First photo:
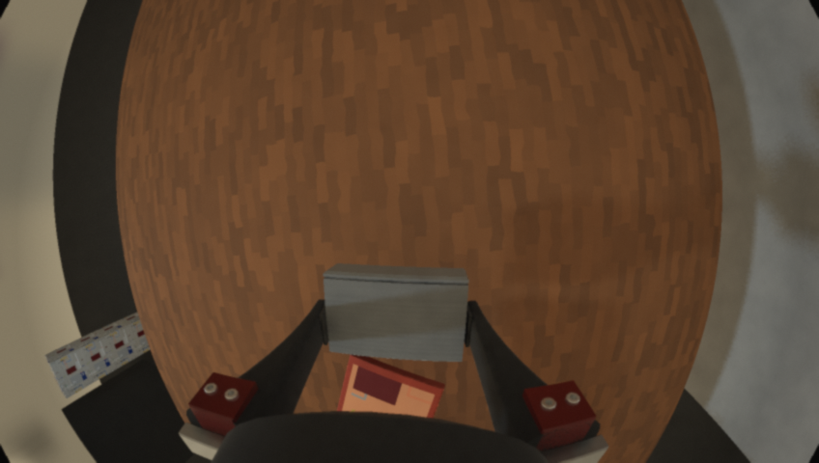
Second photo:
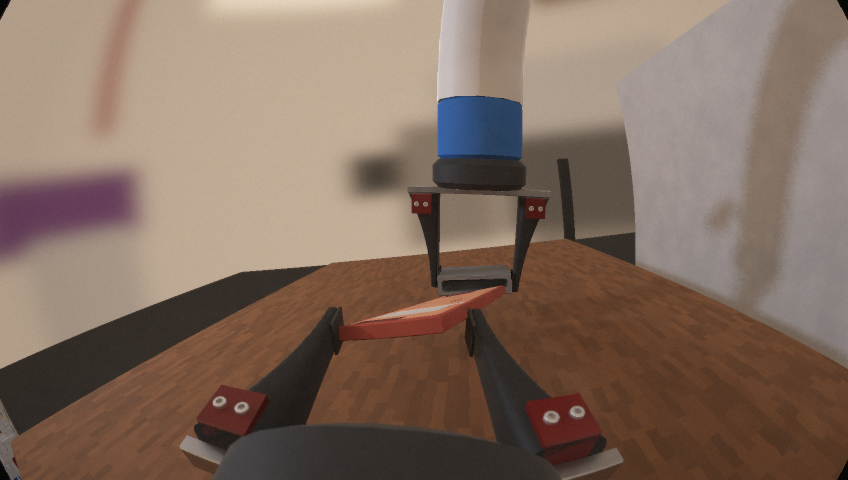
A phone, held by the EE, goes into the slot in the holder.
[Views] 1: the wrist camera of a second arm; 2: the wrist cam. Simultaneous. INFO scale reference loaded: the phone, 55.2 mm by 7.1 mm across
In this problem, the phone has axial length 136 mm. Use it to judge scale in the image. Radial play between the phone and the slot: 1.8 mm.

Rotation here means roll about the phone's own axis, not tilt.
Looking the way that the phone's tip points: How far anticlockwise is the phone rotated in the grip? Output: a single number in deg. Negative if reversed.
12
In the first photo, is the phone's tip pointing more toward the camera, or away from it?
Toward
